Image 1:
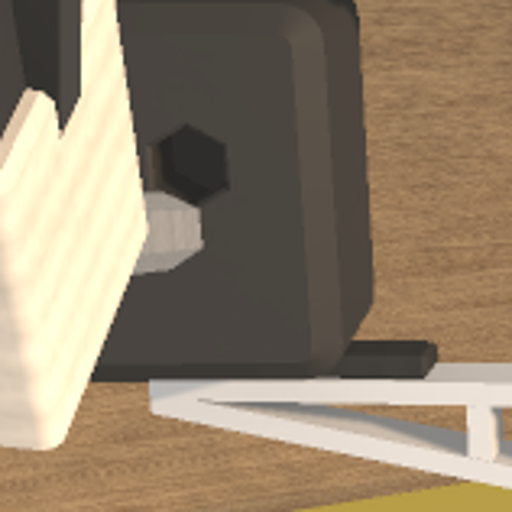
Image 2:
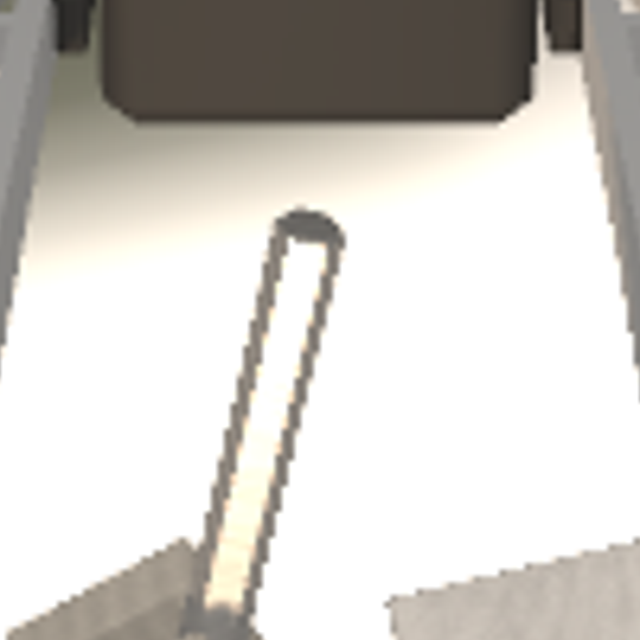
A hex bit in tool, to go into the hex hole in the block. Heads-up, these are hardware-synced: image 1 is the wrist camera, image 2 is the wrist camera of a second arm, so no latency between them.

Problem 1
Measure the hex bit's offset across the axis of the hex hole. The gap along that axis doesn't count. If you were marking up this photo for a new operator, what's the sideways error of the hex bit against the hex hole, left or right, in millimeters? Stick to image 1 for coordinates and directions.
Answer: Right, 1.1 mm
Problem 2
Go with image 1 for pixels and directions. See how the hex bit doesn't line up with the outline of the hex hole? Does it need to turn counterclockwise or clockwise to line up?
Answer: clockwise
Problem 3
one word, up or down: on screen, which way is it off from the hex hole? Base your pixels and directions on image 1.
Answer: down
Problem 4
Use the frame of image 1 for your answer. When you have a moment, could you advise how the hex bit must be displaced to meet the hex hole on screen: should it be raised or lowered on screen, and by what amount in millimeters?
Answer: Raised, 2.0 mm
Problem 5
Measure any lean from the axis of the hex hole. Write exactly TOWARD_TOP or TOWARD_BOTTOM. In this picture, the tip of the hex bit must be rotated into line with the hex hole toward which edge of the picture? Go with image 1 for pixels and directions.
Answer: TOWARD_TOP
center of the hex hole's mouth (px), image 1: x=187, y=167
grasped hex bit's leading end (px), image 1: x=168, y=230
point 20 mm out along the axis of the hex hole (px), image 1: x=105, y=235
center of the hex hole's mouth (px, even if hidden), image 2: x=279, y=73
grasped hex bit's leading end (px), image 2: x=311, y=224
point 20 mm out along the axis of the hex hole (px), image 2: x=281, y=348
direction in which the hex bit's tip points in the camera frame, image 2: [0.20, -0.90, -0.39]
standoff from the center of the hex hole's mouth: 10.2 mm
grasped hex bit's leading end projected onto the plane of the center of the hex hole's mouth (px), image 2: x=311, y=80
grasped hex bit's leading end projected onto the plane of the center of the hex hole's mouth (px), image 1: x=206, y=196
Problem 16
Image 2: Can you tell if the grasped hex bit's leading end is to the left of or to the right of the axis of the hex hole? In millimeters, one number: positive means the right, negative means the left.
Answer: 2.0
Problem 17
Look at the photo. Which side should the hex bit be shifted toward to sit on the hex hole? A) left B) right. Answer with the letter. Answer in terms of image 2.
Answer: A
